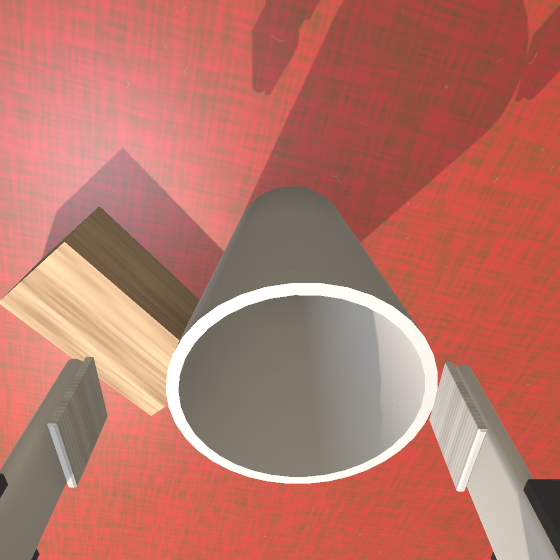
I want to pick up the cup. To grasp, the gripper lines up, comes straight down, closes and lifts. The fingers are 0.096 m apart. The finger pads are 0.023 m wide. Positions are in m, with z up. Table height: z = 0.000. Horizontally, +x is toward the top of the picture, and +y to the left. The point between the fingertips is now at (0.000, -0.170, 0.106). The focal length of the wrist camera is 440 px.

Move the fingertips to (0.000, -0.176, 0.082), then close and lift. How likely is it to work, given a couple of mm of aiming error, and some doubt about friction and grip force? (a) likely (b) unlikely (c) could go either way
a

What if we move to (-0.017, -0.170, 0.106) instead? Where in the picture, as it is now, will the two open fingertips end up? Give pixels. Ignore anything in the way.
(112, 428) and (426, 432)

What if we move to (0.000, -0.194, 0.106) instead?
(187, 387) and (519, 392)
